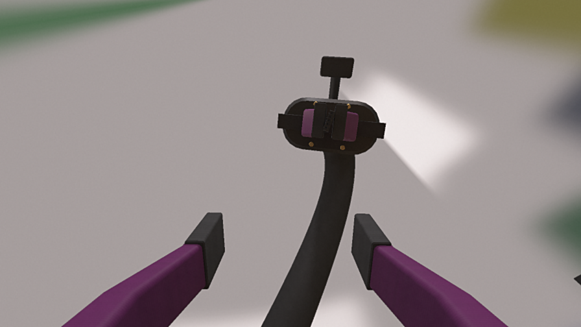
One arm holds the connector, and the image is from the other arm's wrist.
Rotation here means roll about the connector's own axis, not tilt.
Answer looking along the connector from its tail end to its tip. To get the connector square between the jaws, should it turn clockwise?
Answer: Yes
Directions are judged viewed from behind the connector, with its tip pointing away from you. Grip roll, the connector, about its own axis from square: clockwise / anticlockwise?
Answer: Anticlockwise
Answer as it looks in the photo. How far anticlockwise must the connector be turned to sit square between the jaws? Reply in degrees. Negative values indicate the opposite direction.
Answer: 13.9
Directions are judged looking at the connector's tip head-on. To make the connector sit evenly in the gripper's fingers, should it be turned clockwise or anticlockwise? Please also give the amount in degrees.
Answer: 13.9° anticlockwise
